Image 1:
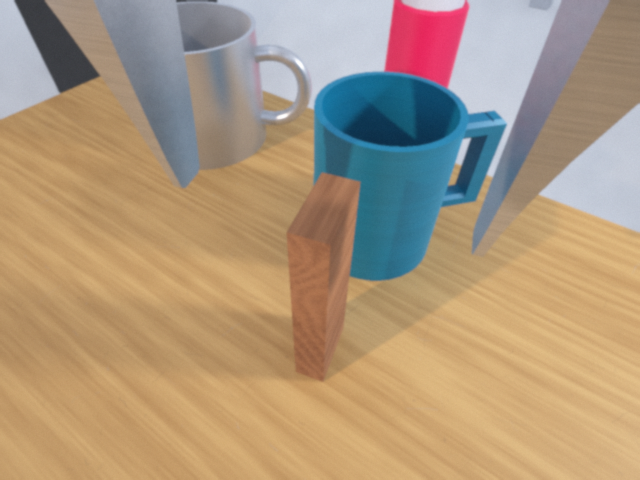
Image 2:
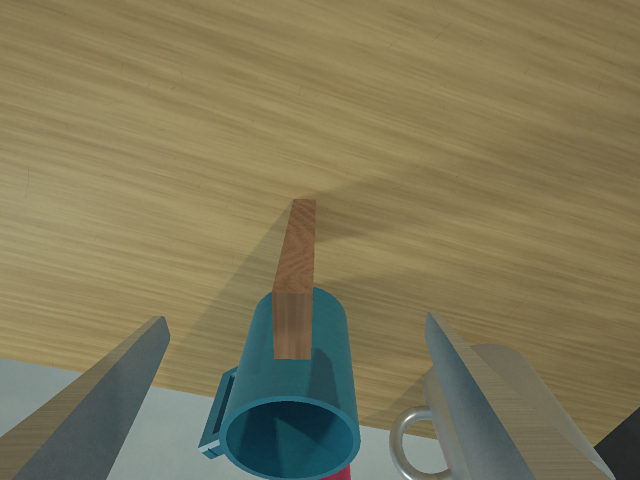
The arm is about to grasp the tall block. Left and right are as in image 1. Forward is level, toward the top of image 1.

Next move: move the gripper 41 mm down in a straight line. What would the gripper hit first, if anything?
Nothing
